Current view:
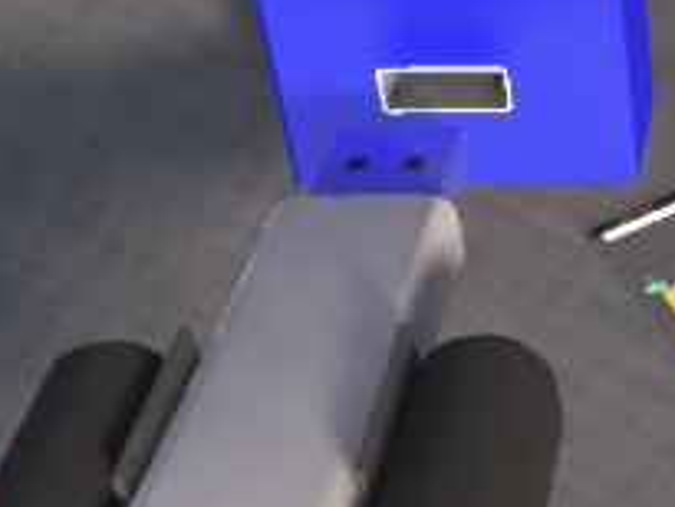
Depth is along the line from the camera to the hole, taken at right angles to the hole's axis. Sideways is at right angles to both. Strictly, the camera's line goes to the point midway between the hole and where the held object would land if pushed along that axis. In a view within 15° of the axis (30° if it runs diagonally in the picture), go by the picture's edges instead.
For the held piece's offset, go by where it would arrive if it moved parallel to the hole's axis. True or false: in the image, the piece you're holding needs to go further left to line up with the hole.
False
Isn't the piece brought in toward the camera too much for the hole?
No
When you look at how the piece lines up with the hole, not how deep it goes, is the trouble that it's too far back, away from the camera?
Yes
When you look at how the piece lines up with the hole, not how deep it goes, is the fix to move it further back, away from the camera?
No
